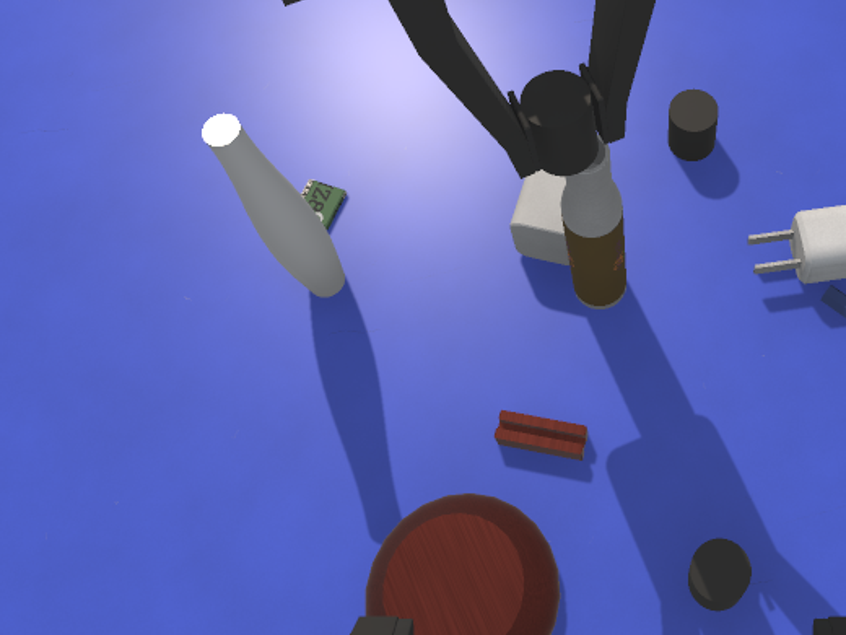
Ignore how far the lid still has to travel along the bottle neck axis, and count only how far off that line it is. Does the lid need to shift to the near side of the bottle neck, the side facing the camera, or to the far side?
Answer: far
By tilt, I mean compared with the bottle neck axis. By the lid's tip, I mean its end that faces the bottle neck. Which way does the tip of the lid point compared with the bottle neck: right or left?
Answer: Right
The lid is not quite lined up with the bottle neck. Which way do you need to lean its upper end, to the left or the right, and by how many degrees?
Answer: To the right, 2.1°
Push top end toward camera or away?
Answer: toward
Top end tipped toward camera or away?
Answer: away
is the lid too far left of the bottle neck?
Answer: yes
